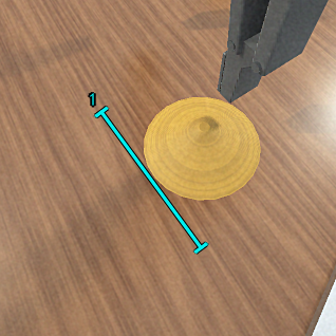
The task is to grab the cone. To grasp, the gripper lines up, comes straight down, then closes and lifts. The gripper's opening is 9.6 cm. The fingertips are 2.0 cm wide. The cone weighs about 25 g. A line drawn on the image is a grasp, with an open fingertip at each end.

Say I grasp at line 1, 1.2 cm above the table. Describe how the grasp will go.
The fingers miss it, and close on air.
